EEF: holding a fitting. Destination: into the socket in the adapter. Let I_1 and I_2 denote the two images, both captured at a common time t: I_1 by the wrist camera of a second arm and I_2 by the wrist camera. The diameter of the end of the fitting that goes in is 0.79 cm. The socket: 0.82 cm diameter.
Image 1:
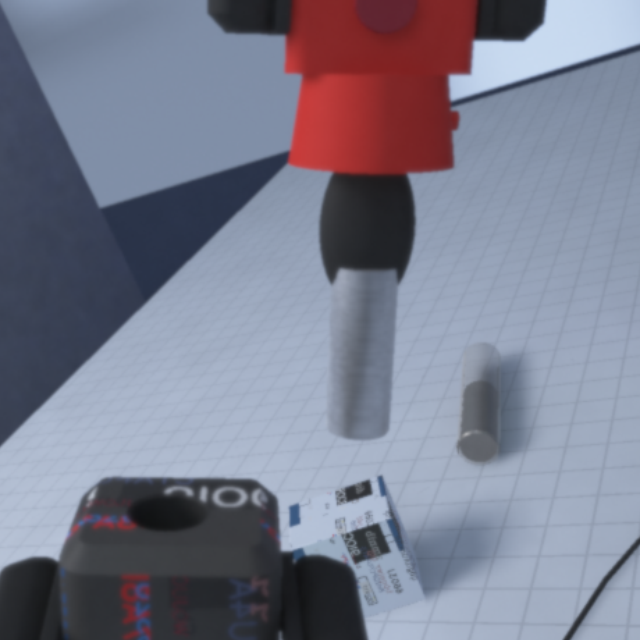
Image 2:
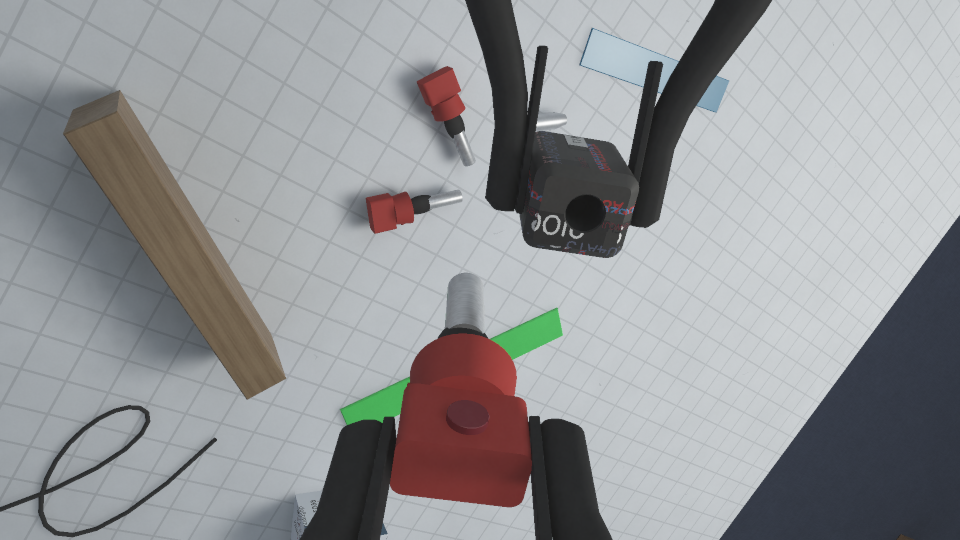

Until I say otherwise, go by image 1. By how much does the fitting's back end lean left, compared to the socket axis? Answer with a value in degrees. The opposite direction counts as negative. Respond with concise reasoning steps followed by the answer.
Tip at [357, 428]
30 mm back along its center line: [369, 188]
If it were straight, that would be at [368, 188]
The difference has a component of 1.3 px right
At about 8.66 px/mm, that's 1.3 / 8.66 = 0.2 mm
Its back end leans asin(0.2 / 30) = 0° that way
So: 0

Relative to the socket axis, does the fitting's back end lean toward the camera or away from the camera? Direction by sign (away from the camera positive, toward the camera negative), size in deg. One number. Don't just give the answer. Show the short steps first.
If it were straight, the fitting would be seen about 68° from end-on
It's seen about 68° from end-on
Its back end leans 68 - 68 = 0°
So: 0

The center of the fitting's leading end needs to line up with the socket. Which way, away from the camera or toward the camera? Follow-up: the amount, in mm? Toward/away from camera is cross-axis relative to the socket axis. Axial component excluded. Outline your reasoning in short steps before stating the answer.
Image 1: tip at [357, 428], socket at [168, 511]
Image 2: tip at [465, 287], socket at [584, 213]
Let g be the gap along the axis, d the offset away from image 1's camera, and s the offset to the right in image 1
s ≈ 21.4 mm
In image 1 it looks 9.5 mm out along the axis: 0.89 g + 0.45 d - 0.05 s = 9.5
In image 2 it looks -29.8 mm across the axis (right is positive): -0.56 d - 0.83 s = -29.8
Solving: g = 1.0 mm, d = 21.5 mm
So: toward, 21.5 mm

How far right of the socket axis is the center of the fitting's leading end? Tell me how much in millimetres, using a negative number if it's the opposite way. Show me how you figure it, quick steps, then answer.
Tip at [357, 428], socket at [168, 511]
Gap along the axis ≈ 1.0 mm
Pushed straight in, it lands at [357, 436]
Its miss has a component of 185.8 px right
Scale that way ≈ 8.69 px/mm
Offset = 185.8 / 8.69 = 21.4 mm
So: 21.4

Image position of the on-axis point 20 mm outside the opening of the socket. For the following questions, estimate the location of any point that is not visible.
[165, 328]

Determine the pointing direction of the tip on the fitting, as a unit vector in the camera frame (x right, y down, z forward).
[-0.01, 0.96, 0.28]

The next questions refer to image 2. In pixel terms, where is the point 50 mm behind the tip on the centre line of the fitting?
[461, 446]

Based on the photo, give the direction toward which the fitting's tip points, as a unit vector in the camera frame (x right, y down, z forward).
[-0.01, -0.47, 0.89]

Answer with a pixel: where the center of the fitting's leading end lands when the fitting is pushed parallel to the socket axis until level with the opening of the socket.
[465, 285]

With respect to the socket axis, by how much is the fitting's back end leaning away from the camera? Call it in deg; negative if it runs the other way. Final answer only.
0
